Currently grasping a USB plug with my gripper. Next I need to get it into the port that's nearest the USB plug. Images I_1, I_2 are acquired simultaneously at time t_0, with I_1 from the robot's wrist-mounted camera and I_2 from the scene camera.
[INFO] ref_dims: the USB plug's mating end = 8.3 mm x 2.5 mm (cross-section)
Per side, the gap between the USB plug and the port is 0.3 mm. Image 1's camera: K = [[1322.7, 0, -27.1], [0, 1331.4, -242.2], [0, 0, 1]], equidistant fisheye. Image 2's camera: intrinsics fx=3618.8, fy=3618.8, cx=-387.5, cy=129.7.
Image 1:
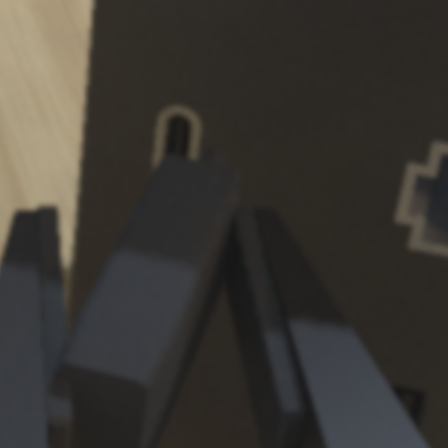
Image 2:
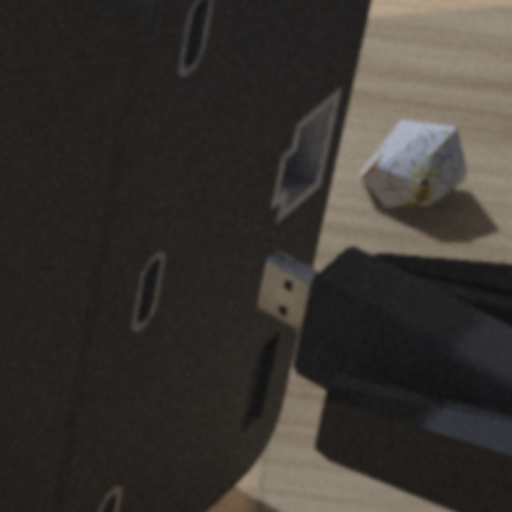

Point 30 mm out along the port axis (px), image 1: [94, 306]
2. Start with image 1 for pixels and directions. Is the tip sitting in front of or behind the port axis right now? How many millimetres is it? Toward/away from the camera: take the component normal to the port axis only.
In front, 5.7 mm
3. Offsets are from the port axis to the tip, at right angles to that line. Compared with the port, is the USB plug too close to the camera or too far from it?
Too close
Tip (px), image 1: [212, 177]
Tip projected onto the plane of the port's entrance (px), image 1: [234, 127]
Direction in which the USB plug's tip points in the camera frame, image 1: [0.39, -0.27, 0.88]
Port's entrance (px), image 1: [176, 146]
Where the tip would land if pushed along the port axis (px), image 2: [185, 235]
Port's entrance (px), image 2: [148, 291]
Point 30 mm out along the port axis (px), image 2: [383, 419]
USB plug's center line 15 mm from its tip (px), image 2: [384, 341]
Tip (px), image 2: [265, 278]
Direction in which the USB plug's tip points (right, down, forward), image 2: [-0.76, -0.43, 0.49]
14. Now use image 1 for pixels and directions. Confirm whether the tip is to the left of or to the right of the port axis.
Right
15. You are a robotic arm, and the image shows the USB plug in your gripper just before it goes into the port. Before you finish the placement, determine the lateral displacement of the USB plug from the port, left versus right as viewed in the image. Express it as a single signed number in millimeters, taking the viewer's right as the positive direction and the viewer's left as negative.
+5.1 mm
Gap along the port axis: 10.5 mm
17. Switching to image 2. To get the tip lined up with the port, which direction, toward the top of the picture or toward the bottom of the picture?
Down
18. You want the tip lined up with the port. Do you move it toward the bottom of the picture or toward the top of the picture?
Down
